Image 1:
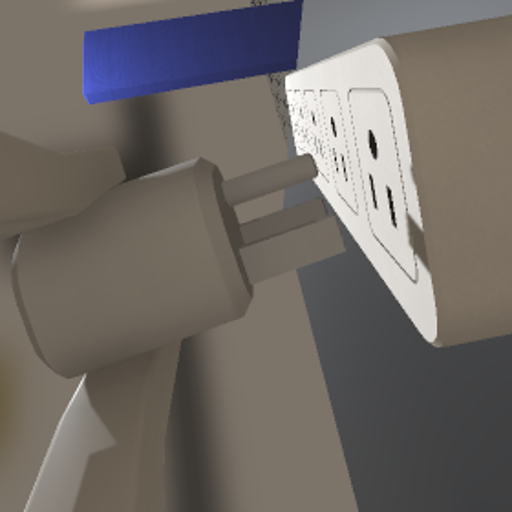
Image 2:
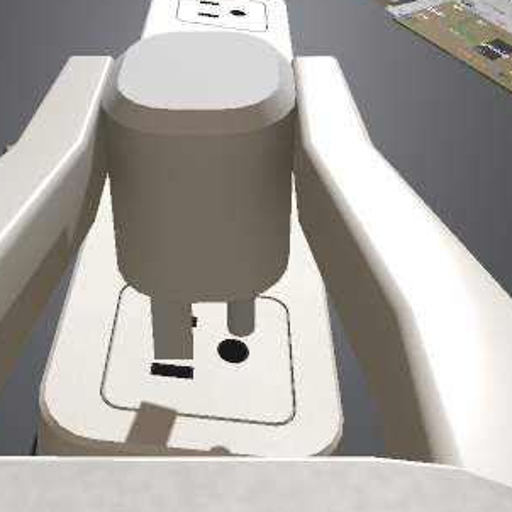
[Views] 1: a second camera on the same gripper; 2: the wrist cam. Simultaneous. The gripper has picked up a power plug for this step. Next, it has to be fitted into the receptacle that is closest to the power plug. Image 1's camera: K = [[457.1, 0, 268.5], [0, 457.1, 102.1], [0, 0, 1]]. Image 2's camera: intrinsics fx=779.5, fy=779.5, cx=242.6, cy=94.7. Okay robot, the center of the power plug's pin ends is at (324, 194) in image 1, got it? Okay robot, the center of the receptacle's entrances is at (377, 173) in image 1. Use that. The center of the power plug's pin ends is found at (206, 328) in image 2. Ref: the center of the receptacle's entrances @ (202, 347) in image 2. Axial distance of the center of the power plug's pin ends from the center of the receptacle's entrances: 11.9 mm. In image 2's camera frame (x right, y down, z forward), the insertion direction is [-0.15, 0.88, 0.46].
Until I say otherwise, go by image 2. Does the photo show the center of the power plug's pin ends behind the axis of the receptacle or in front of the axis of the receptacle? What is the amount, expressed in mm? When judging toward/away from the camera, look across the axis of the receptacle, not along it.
7.3 mm in front

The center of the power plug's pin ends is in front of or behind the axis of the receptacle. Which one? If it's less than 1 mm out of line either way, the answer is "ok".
In front

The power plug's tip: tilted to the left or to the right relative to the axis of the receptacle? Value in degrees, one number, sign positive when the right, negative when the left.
8

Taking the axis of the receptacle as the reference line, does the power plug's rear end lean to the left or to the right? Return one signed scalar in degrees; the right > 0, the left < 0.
-8

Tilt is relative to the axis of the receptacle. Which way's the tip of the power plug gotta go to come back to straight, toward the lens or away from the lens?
Toward

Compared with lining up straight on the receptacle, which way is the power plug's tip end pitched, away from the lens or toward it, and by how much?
Away from the lens, 2°
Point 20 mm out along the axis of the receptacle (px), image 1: (278, 191)
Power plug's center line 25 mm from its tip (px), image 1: (193, 240)
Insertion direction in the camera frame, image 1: [0.98, -0.17, 0.03]
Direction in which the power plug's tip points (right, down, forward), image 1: [0.95, -0.32, 0.05]
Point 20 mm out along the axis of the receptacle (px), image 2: (216, 264)
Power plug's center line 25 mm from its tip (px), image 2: (203, 211)
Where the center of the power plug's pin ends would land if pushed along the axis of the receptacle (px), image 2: (198, 378)
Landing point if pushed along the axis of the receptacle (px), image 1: (389, 182)
